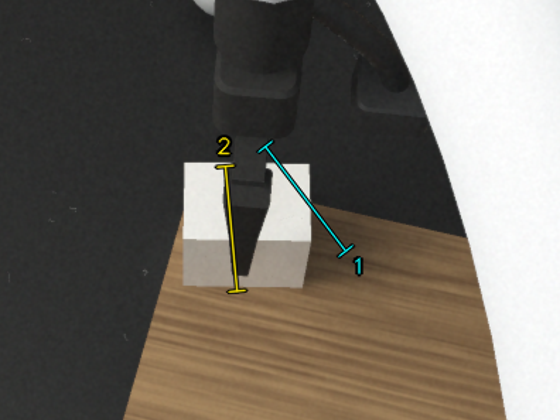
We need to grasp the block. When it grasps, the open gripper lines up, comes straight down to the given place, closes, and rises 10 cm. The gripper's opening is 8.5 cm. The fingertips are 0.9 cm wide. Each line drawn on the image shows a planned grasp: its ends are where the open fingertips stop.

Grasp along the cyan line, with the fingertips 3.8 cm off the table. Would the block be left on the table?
Yes.
